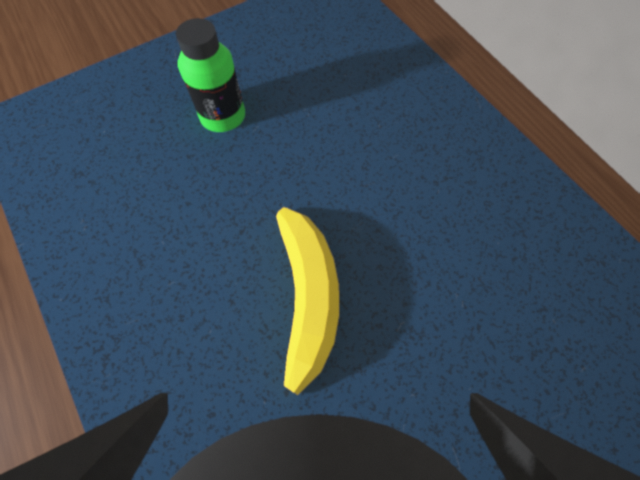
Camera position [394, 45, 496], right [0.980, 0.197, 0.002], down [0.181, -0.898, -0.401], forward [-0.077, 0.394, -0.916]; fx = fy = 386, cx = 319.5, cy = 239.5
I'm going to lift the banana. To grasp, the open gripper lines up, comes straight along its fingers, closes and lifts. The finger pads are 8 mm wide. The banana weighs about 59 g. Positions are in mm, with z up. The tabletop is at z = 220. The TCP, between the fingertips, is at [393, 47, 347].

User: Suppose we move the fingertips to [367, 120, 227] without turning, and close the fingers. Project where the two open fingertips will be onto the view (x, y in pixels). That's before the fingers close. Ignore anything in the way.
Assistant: [230, 288] and [378, 289]

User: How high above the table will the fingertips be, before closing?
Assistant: 7 mm

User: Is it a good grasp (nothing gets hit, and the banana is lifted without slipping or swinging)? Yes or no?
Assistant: Yes

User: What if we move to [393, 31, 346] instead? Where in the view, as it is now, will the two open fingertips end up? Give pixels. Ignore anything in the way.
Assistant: [154, 452] and [466, 452]

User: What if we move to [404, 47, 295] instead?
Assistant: [229, 409] and [452, 409]

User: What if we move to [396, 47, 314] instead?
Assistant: [203, 405] and [449, 405]

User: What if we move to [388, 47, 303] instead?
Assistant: [192, 401] and [424, 402]

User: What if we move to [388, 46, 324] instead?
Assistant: [176, 402] and [436, 402]

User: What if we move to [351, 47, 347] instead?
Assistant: [58, 377] and [353, 377]

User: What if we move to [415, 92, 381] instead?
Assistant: [247, 263] and [585, 264]
